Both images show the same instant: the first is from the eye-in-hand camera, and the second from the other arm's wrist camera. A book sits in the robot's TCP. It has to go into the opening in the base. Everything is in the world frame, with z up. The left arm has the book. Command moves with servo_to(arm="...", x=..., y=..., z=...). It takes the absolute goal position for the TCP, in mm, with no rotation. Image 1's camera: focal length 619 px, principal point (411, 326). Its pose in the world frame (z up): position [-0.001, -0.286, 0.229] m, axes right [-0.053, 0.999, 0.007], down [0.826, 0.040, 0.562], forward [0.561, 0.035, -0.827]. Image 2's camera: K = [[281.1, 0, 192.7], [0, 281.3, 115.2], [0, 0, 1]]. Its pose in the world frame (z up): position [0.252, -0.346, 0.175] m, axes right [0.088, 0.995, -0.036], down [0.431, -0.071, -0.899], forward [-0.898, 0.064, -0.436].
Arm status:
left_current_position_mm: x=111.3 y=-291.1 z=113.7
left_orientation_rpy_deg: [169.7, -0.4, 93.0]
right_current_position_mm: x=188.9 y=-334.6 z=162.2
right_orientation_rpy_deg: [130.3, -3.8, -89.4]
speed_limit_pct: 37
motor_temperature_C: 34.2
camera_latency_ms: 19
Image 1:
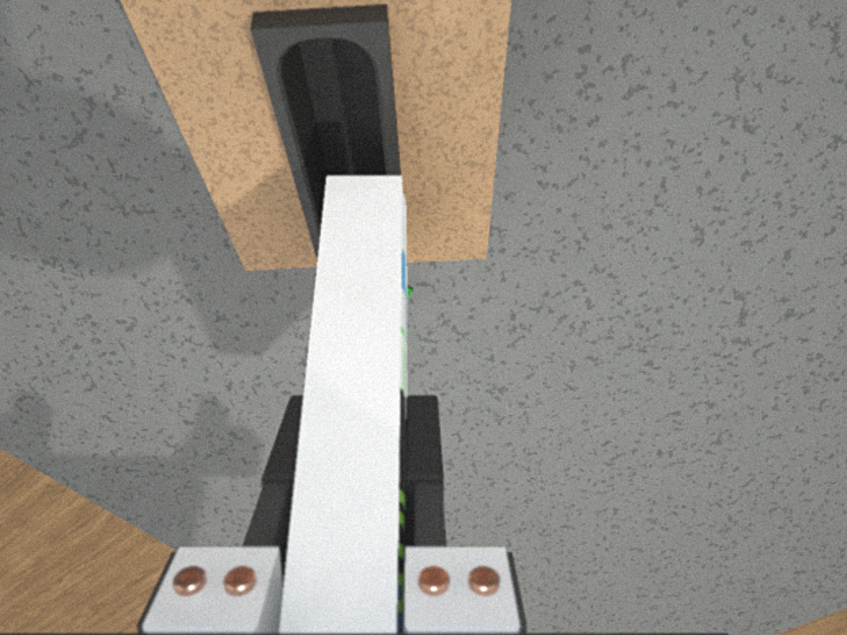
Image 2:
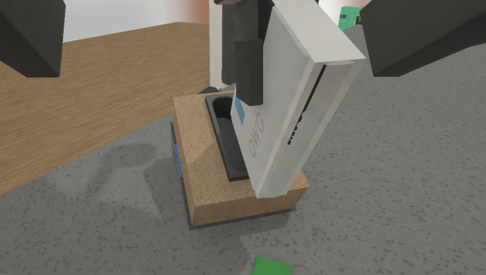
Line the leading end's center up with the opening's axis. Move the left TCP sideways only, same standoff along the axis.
servo_to(arm="left", x=85.8, y=-298.6, z=125.8)

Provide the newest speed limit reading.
37%
